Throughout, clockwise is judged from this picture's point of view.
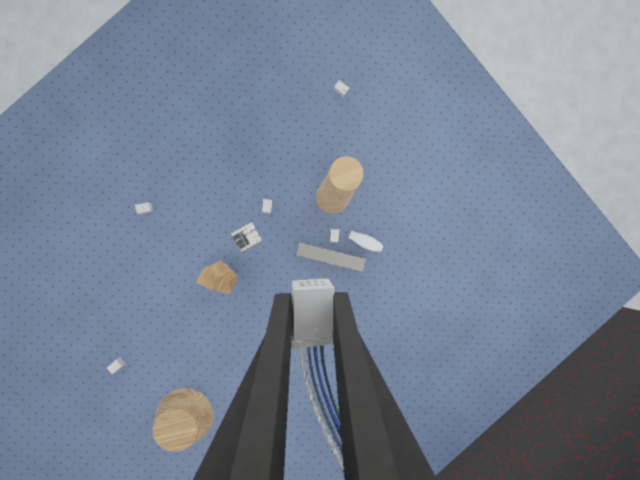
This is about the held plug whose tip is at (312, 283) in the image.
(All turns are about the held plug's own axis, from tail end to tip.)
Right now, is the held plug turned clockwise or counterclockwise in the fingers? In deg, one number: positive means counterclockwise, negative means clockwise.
9.5

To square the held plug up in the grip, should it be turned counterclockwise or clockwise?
clockwise
